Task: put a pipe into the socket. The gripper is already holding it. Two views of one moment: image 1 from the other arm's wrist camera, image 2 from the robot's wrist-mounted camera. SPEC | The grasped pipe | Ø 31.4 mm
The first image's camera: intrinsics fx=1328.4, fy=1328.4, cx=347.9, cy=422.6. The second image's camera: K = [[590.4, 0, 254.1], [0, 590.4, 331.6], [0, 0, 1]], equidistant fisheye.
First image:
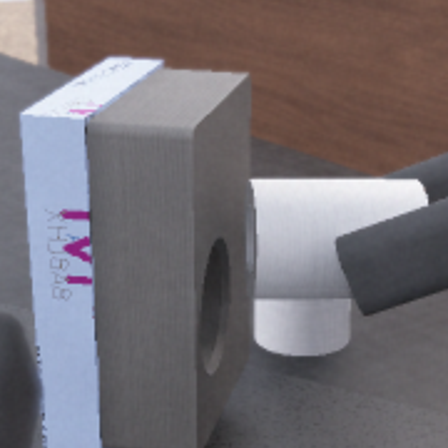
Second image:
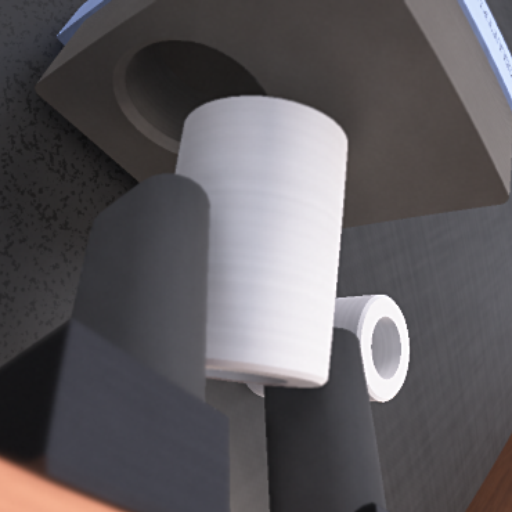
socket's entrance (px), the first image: [216, 306]
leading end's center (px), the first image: [249, 239]
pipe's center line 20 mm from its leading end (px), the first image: [325, 239]
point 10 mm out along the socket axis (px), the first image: [253, 309]
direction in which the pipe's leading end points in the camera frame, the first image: [-0.98, 0.03, -0.19]
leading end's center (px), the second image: [265, 139]
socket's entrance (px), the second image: [191, 105]
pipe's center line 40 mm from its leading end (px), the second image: [239, 347]
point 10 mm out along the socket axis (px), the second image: [173, 139]
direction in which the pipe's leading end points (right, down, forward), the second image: [0.12, -0.98, 0.16]
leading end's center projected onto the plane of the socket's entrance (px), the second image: [275, 115]
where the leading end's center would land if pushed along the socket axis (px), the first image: [223, 237]
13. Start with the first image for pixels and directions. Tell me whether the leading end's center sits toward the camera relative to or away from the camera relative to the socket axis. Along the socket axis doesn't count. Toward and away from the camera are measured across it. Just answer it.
away
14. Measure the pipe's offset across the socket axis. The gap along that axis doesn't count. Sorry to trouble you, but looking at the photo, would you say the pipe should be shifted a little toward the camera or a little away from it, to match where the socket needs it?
toward
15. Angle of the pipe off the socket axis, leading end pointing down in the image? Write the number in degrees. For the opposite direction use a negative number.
+4.7
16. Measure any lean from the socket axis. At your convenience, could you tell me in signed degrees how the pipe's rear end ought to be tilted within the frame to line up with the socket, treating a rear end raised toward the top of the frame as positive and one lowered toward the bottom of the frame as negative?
-4.7°
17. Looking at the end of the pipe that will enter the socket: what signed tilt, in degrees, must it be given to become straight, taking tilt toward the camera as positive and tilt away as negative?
-17.1°
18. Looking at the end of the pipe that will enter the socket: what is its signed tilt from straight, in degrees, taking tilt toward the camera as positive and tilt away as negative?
17.1°
